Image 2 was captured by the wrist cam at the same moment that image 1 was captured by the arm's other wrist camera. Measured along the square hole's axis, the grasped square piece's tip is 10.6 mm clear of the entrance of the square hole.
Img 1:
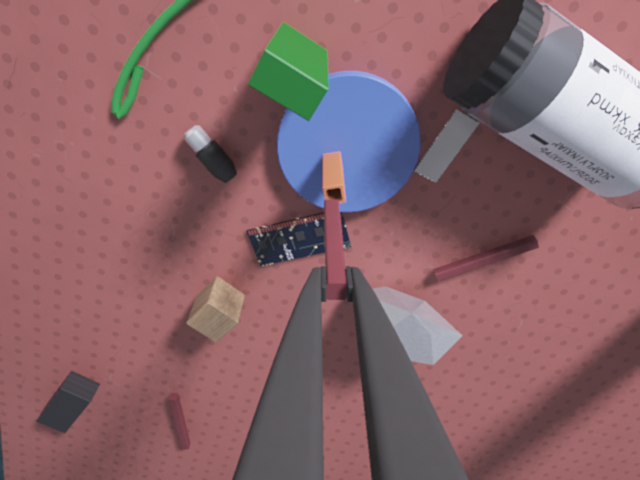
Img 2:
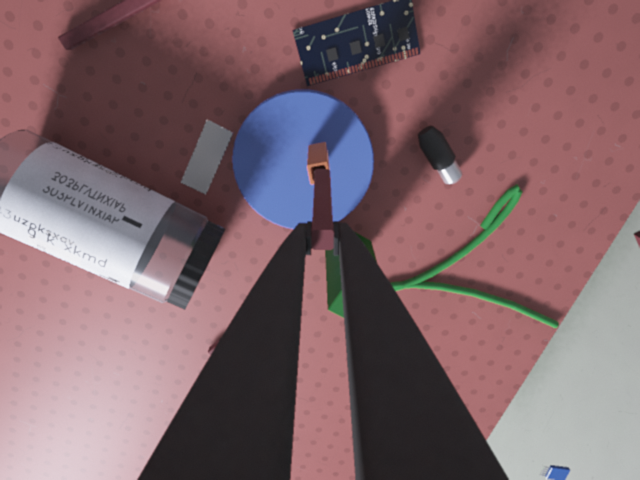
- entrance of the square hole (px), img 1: (334, 195)
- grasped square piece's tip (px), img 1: (331, 206)
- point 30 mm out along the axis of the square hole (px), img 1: (335, 223)
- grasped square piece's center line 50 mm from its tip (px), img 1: (334, 258)
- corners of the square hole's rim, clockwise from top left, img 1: (325, 189), (340, 187), (342, 200), (328, 203)
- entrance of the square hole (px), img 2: (318, 173)
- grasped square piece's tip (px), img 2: (322, 176)
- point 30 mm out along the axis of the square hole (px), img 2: (319, 190)
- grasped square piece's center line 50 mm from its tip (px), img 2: (322, 214)
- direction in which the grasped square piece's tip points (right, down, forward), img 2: [0.00, -0.43, 0.90]
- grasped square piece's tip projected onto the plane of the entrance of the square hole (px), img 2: (322, 171)
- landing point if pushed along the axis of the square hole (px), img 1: (331, 197)
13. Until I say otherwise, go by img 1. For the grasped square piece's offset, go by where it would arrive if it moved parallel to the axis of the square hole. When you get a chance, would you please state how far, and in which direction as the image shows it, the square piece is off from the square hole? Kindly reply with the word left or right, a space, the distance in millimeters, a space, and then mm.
left 1.8 mm
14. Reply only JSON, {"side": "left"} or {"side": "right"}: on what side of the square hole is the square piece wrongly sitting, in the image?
{"side": "left"}
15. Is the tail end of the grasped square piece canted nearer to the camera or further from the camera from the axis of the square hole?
nearer
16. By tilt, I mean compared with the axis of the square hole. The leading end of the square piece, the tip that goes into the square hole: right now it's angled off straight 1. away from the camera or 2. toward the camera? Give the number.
1
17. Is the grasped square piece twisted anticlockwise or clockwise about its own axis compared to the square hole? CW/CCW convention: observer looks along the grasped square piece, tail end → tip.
clockwise
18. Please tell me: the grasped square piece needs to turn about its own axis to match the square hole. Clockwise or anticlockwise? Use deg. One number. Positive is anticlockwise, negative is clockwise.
10
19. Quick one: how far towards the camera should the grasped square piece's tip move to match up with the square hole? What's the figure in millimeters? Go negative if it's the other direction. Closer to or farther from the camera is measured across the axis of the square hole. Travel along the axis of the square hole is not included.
1.0
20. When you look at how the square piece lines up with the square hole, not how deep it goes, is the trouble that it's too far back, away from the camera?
Yes
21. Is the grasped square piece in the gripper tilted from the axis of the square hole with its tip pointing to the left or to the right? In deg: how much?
left, 1°
